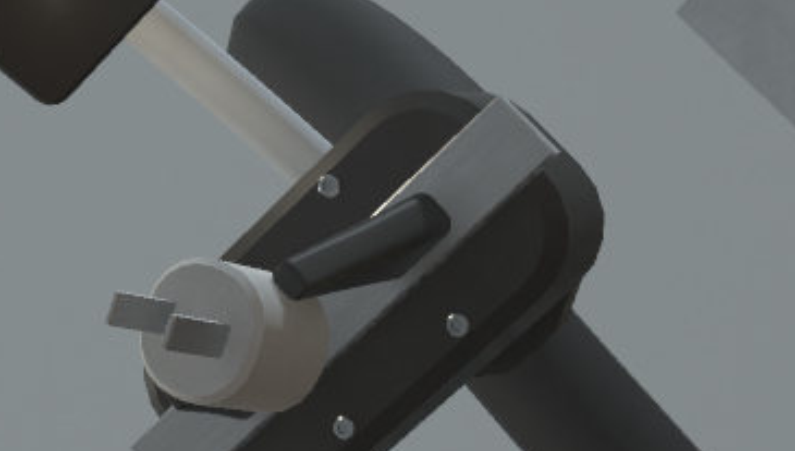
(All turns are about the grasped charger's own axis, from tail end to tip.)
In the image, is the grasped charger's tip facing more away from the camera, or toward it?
toward
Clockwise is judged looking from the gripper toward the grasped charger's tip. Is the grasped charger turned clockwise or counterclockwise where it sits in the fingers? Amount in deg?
30° clockwise
